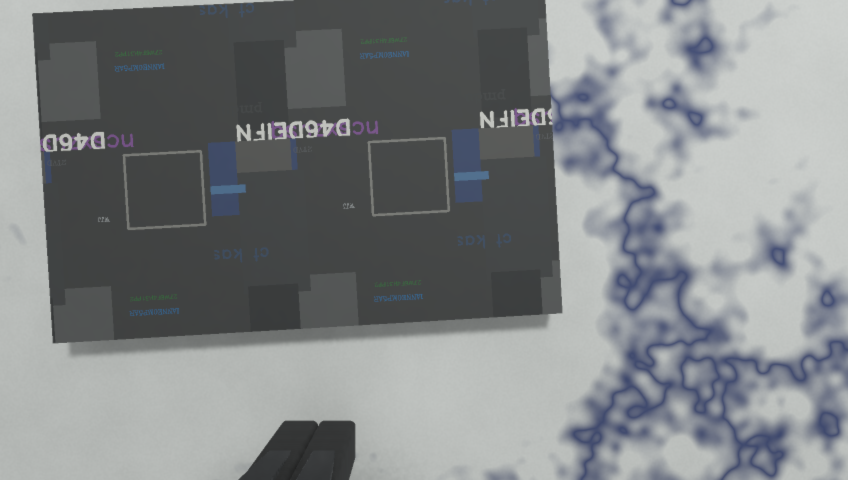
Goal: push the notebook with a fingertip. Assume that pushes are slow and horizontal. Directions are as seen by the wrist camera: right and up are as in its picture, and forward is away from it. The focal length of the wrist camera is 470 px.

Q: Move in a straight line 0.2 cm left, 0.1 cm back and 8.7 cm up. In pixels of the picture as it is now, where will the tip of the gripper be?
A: [312, 153]

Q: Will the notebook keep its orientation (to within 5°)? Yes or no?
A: Yes

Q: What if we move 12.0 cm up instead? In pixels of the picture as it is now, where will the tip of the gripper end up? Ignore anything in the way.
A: [318, 42]
